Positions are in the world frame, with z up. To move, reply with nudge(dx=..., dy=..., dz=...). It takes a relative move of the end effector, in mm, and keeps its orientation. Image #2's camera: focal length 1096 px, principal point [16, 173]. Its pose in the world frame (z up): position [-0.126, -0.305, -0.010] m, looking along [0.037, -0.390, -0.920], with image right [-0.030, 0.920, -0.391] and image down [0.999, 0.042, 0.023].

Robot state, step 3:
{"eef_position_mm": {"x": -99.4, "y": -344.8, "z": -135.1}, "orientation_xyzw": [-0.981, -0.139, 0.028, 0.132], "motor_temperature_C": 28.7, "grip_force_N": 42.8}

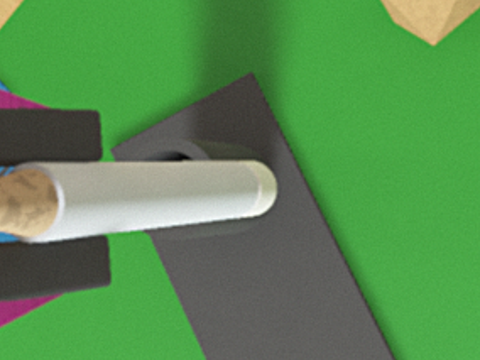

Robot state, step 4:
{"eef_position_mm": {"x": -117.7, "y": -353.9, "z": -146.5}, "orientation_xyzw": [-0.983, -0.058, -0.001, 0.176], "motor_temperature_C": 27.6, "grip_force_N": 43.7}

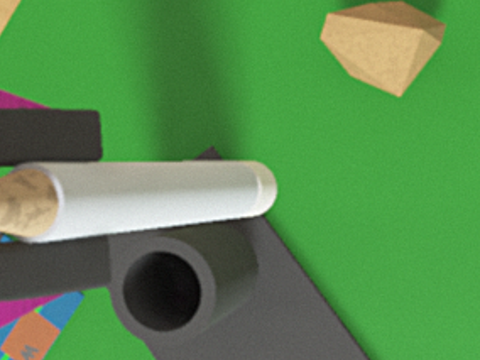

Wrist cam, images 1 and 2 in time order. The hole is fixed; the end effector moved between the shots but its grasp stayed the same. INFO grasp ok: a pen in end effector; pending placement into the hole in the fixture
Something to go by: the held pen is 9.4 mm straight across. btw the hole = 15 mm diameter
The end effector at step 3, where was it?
{"x": -99.4, "y": -344.8, "z": -135.1}
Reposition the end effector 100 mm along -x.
nudge(dx=-100.0, dy=0.0, dz=0.0)
